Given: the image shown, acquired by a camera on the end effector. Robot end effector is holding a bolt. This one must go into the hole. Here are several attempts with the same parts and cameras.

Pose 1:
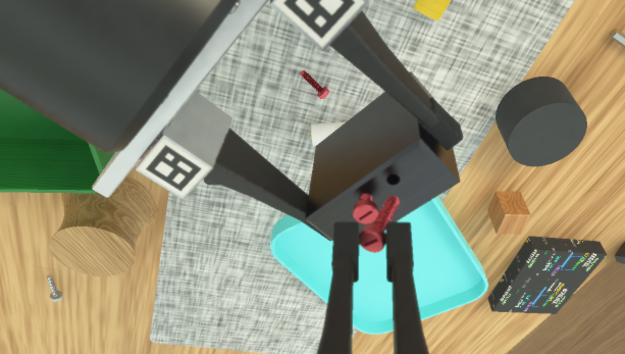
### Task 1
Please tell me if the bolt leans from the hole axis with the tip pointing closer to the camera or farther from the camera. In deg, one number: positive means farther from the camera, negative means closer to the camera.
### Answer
+4
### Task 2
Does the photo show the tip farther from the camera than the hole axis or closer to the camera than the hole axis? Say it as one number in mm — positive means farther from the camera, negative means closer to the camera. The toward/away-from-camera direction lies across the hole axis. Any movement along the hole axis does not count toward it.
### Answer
+3

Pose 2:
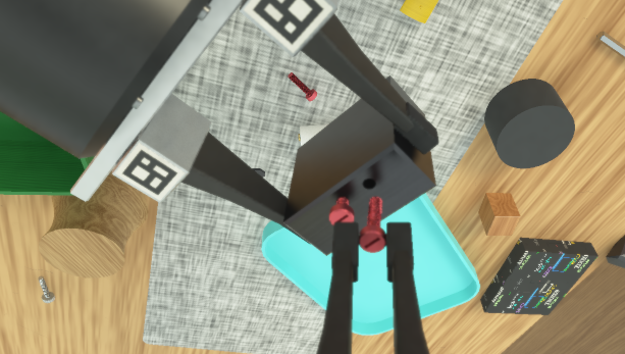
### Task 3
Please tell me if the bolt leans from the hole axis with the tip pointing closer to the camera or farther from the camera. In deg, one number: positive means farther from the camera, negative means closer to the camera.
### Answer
+6
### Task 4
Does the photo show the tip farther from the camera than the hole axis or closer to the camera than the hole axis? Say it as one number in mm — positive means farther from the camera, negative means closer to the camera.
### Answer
+3

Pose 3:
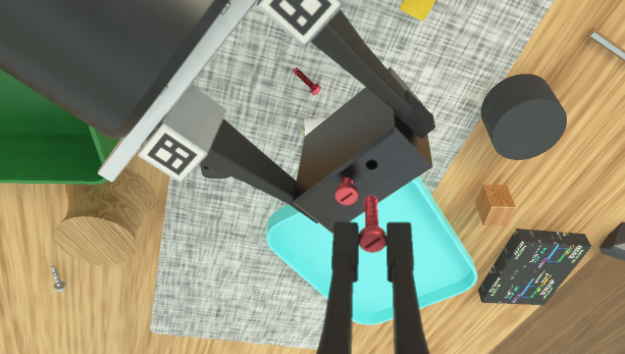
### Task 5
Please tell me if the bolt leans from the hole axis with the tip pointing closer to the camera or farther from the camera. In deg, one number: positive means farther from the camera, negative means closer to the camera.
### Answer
+5
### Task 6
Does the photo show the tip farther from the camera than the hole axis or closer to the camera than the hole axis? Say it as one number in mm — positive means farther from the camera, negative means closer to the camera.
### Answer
-2

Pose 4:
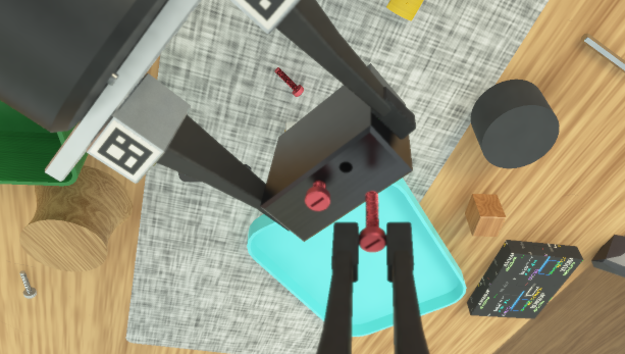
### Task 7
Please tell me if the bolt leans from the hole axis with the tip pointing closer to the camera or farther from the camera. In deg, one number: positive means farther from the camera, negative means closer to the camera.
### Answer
-2
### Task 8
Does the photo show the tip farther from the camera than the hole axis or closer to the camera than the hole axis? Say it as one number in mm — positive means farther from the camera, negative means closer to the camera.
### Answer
+4

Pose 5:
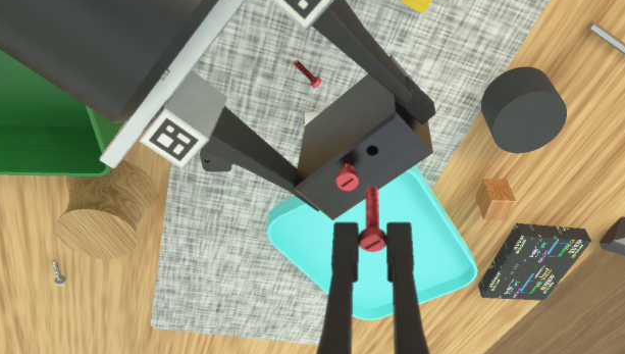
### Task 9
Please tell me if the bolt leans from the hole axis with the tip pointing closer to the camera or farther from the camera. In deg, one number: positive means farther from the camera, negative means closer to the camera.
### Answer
-7
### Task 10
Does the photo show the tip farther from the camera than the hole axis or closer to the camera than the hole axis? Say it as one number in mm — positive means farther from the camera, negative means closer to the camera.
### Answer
-2
